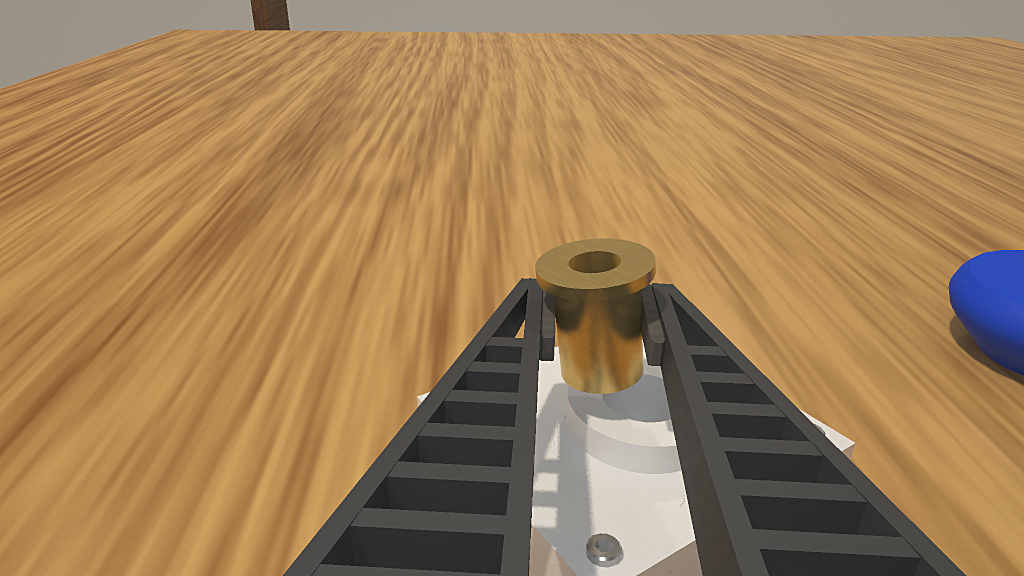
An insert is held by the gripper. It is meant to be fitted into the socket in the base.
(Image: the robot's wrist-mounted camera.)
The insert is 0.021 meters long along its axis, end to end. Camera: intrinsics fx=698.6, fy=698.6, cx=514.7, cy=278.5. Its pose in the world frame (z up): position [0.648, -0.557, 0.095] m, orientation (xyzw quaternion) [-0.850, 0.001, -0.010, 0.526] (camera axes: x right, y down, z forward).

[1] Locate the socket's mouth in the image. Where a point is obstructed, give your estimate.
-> (643, 396)
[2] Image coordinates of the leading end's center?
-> (602, 369)
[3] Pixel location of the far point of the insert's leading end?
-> (605, 348)
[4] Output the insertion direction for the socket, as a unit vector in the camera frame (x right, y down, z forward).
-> [-0.02, 0.89, 0.45]
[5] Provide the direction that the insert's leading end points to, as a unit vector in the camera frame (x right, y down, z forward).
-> [0.11, 0.90, 0.43]
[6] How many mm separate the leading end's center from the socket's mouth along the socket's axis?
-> 6 mm
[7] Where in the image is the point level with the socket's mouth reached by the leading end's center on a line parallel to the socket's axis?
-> (599, 397)
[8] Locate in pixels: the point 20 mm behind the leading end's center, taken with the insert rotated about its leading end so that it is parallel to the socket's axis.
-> (610, 265)
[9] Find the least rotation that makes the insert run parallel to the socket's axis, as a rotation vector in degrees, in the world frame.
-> [1, 7, 0]
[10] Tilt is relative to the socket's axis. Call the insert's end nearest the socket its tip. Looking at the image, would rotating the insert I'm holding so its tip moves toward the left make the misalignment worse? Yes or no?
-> No
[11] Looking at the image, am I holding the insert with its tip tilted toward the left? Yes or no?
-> No
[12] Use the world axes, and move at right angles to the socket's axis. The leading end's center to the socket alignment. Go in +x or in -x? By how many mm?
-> +x, 8 mm
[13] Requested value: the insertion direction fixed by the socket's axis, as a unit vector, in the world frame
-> [0.00, 0.00, -1.00]
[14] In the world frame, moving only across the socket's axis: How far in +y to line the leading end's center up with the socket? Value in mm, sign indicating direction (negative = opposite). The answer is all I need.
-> 0
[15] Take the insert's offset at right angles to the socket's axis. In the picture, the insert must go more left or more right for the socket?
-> More right
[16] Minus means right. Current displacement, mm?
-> 8 mm
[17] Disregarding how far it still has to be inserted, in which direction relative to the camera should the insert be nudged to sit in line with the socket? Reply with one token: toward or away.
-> away
